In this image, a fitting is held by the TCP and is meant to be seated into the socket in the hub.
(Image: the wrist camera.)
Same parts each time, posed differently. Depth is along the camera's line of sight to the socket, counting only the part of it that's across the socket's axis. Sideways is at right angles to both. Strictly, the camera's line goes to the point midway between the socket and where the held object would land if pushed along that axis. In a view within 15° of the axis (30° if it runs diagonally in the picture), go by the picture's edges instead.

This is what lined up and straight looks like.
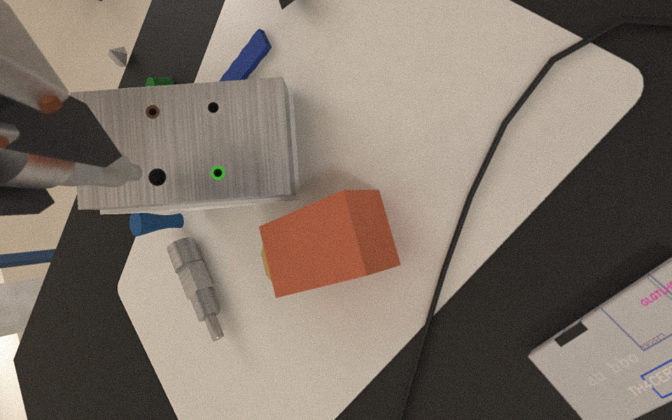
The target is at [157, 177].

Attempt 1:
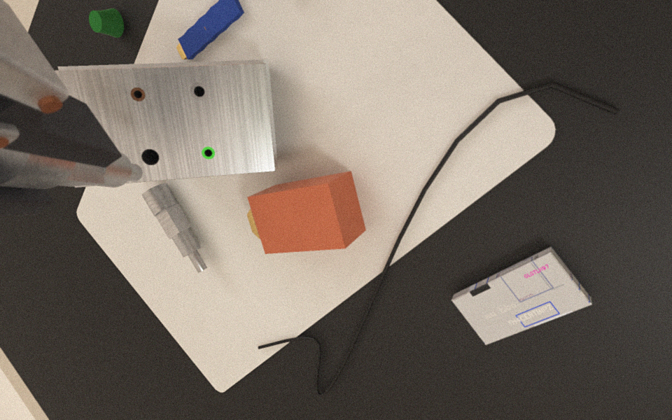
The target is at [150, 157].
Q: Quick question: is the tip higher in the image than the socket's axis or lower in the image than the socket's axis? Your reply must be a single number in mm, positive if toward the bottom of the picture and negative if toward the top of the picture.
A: -1.3

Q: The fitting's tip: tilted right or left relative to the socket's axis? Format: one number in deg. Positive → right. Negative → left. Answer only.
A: 10

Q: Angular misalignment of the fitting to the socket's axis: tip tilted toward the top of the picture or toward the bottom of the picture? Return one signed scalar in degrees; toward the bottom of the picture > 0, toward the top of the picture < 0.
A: 19

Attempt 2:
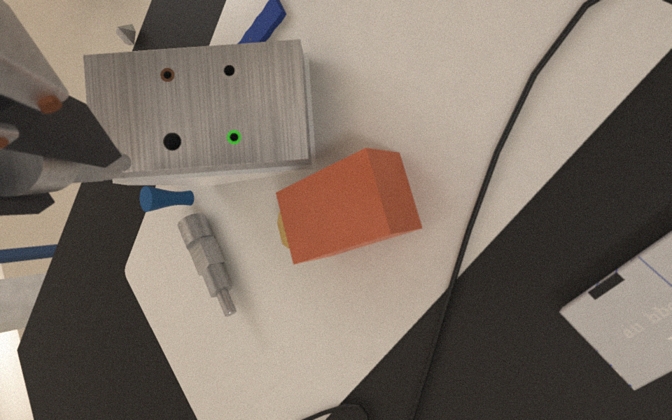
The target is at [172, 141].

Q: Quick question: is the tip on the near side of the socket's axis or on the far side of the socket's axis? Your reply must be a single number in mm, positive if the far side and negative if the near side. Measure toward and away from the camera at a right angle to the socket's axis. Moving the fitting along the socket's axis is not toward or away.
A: 10.7

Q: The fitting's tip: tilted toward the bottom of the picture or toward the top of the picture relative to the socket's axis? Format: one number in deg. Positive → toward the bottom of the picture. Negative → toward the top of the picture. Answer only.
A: -4

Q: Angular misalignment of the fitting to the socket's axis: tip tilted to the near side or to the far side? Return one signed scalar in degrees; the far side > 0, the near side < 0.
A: 7

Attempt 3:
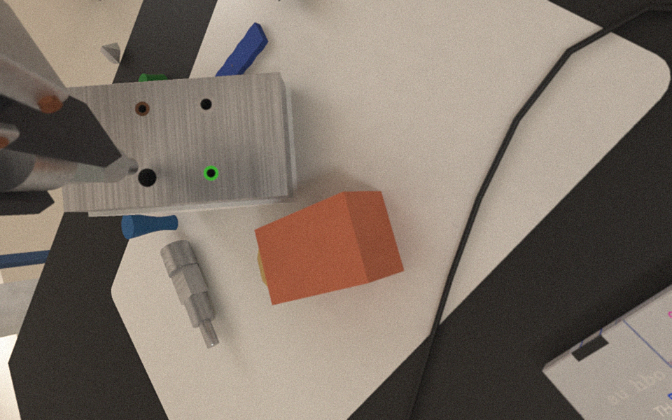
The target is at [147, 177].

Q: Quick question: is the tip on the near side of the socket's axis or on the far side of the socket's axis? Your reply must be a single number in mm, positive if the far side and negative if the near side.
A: 2.6

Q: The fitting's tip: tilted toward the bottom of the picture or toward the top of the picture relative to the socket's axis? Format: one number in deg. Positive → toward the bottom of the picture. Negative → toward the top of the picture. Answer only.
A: -3

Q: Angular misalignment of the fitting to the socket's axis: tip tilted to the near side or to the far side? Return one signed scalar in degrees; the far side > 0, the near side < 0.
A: 3

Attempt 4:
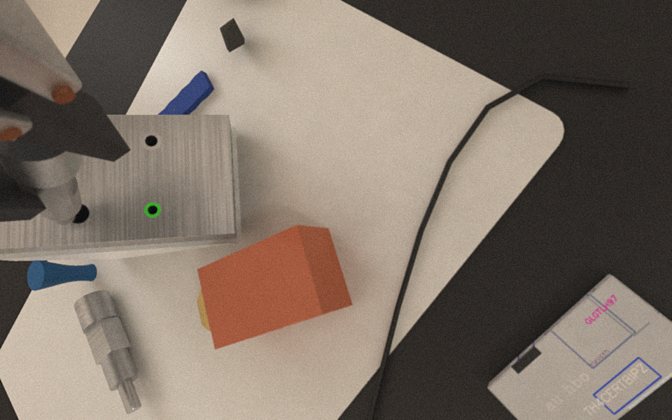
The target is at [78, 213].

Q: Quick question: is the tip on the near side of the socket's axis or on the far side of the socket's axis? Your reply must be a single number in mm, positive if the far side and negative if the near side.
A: 2.3

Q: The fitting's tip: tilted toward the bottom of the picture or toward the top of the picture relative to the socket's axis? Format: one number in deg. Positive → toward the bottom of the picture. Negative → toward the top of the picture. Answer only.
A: 16

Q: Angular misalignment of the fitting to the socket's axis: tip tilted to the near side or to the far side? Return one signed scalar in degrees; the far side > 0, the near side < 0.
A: 11

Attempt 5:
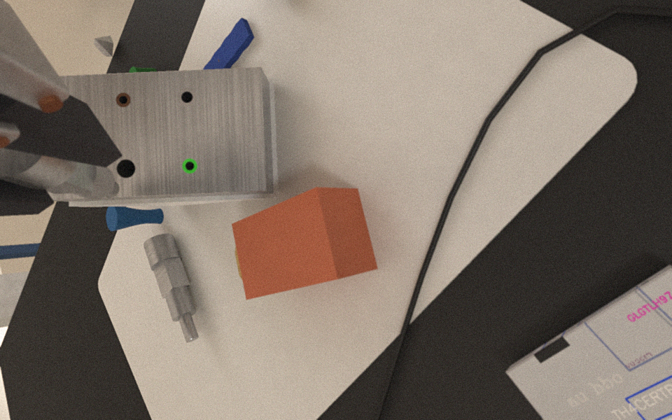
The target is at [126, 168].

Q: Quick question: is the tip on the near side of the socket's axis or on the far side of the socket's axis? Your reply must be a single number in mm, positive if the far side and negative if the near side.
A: -2.2

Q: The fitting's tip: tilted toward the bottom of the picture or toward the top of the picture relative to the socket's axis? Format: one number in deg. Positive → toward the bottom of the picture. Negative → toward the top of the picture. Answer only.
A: 9

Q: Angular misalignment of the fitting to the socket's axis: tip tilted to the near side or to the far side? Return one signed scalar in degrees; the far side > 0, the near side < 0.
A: 9

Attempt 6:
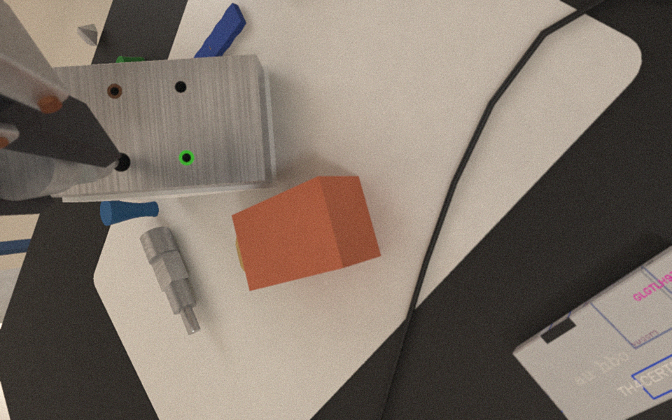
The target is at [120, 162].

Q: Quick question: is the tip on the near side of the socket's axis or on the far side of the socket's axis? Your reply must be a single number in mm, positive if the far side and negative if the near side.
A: 0.0

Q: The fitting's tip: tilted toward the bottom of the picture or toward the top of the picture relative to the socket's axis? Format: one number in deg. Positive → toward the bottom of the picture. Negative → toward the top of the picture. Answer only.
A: -4

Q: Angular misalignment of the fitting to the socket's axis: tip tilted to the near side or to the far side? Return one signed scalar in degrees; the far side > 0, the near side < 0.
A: 12
